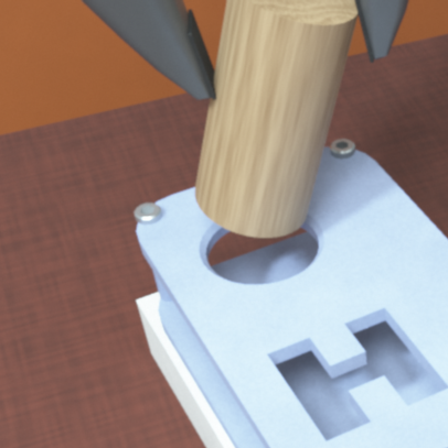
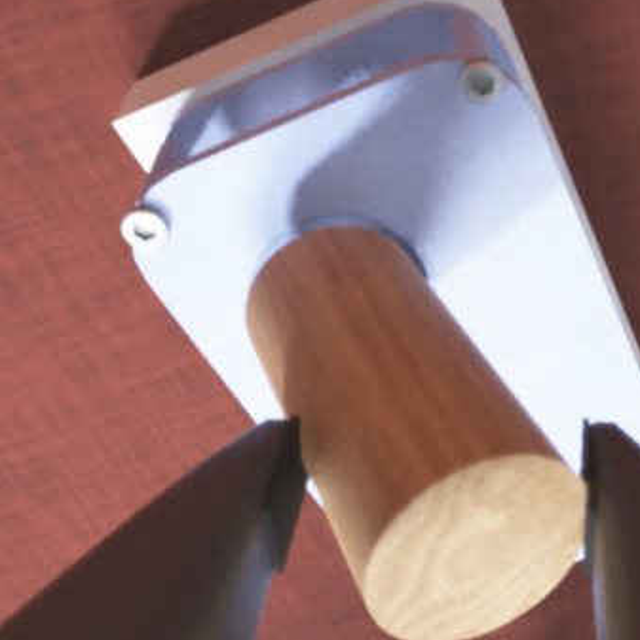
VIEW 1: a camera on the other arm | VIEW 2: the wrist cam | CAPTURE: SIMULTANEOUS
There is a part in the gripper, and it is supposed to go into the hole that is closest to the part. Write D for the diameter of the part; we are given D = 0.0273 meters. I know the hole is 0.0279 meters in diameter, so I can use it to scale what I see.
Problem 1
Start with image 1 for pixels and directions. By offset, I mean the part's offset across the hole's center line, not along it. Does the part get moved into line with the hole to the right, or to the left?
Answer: right
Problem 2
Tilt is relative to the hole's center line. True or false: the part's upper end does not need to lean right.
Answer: true
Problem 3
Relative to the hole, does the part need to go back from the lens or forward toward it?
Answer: Forward toward the lens, 4.4 mm.
